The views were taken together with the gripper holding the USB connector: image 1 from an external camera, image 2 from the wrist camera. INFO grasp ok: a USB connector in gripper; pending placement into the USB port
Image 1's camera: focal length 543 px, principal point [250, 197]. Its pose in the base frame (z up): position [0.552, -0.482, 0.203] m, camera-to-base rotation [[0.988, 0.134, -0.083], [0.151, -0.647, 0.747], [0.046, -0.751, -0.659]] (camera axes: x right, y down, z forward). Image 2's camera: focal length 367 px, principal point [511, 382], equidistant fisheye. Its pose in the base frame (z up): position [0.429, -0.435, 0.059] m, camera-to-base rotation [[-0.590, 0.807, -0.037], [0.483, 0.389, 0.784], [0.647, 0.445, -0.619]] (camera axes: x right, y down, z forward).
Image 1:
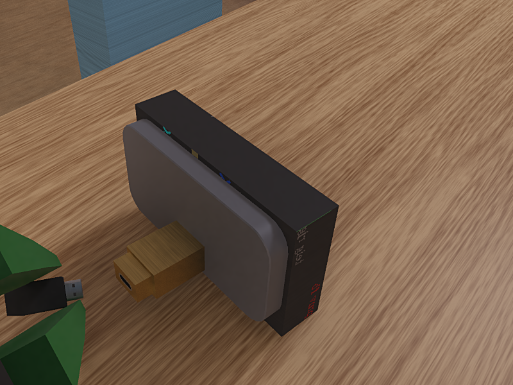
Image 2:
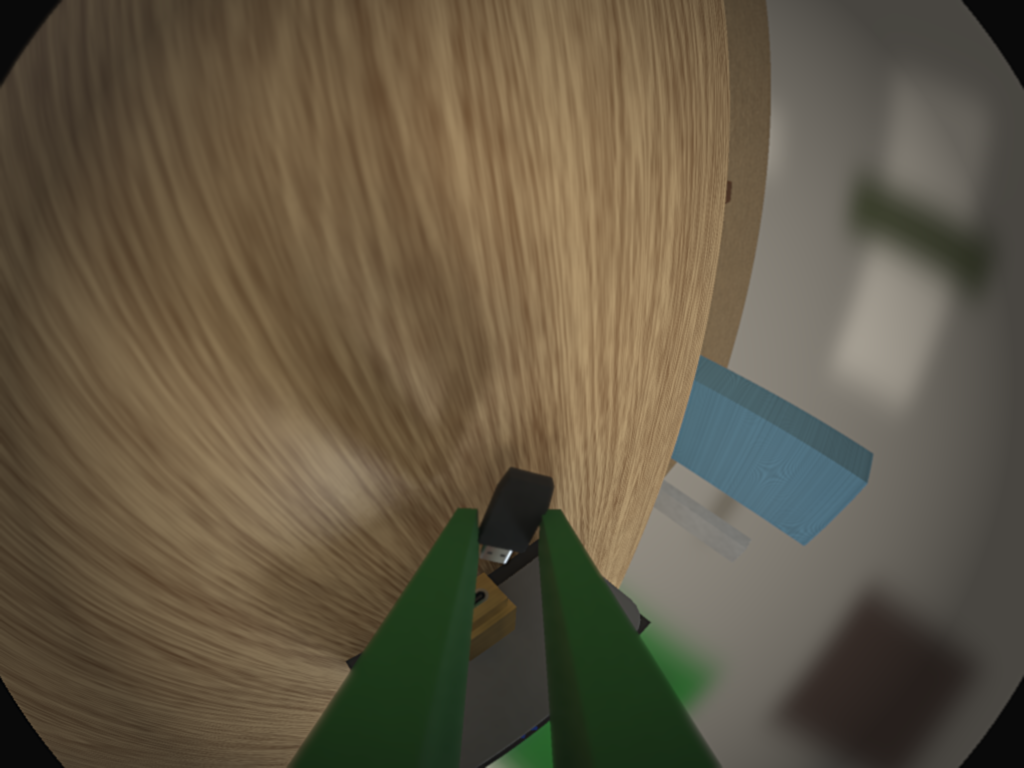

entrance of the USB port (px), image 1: [125, 281]
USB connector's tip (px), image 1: [82, 288]
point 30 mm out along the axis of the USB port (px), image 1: [59, 318]
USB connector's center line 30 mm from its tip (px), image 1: [6, 302]
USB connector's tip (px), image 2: [492, 558]
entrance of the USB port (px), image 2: [473, 600]
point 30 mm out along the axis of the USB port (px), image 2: [463, 556]
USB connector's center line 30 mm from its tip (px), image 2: [532, 477]
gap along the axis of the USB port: 15 mm
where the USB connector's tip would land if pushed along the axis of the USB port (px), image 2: [493, 580]
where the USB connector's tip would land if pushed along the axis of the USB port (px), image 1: [114, 271]
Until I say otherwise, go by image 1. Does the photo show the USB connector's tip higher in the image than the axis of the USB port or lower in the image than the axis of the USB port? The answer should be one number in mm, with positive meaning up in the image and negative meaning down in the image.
6
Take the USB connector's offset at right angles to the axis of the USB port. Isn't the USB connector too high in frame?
Yes
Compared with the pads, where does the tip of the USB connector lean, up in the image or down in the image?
down
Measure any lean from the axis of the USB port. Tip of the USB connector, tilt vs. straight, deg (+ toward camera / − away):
14°
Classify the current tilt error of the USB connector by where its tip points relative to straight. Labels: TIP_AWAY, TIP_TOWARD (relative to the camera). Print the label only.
TIP_TOWARD
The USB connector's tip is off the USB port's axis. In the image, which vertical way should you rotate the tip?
Up
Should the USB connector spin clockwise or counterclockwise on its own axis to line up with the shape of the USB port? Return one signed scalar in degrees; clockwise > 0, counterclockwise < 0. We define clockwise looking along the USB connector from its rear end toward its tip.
-41
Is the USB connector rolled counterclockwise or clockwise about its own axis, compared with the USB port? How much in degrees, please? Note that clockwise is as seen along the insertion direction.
clockwise, 41°
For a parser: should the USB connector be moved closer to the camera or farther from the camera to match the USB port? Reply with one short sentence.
It should be moved closer to the camera.
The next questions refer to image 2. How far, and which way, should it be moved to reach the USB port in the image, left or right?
7 mm left
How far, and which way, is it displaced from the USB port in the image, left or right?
7 mm right
